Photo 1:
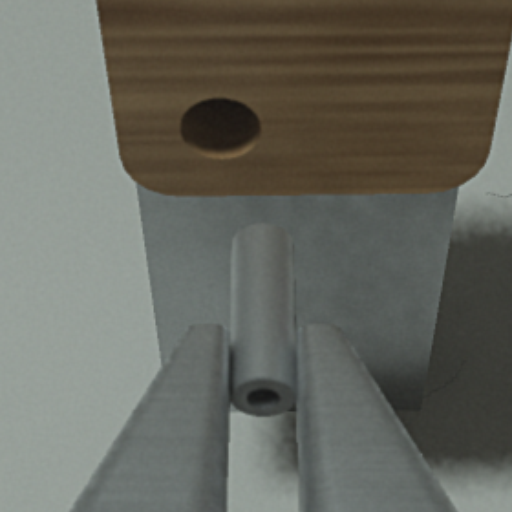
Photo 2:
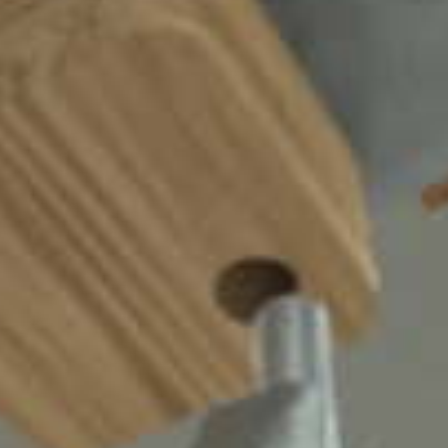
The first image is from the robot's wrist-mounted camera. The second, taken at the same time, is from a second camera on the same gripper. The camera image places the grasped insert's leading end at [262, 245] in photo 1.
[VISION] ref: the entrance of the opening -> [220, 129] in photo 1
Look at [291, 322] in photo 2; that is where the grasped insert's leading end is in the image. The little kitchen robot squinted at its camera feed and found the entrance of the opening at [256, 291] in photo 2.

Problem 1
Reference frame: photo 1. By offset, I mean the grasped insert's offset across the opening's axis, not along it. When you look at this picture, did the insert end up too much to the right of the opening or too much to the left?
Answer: right

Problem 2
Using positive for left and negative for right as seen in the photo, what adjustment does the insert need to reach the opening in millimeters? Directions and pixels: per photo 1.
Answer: +5 mm

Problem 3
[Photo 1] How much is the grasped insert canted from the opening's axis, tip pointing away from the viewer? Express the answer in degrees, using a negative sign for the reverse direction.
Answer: 1

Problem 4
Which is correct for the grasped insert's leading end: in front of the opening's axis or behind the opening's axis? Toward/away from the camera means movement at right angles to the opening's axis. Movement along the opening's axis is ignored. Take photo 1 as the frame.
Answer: Behind

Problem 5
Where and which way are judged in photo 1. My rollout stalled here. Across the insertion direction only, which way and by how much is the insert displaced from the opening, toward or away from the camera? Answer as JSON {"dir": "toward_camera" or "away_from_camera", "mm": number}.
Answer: {"dir": "away_from_camera", "mm": 6}
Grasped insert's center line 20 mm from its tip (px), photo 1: [263, 382]
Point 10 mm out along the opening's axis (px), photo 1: [219, 189]
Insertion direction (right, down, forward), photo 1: [0.00, -0.81, 0.59]
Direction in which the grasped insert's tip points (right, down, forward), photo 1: [0.00, -0.80, 0.61]
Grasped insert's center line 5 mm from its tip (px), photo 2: [293, 358]
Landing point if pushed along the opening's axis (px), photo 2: [283, 238]
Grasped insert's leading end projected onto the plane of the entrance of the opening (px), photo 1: [262, 165]
